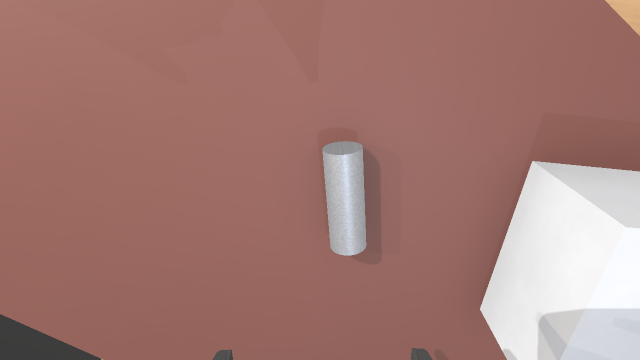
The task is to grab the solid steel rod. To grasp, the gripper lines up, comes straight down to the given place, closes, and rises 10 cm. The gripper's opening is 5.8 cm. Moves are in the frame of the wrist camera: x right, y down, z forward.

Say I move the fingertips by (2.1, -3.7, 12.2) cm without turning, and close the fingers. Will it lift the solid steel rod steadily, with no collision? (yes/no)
no
